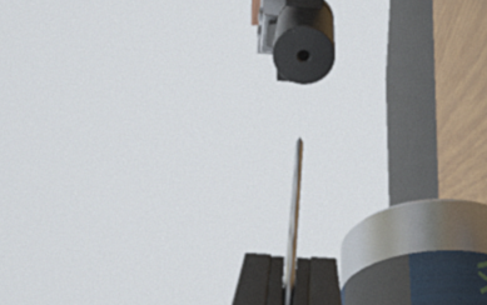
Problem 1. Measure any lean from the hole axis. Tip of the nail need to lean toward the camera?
No

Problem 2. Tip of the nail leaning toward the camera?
Yes

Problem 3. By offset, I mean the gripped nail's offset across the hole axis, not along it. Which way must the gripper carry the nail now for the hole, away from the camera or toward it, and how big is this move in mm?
Toward the camera, 8.8 mm.
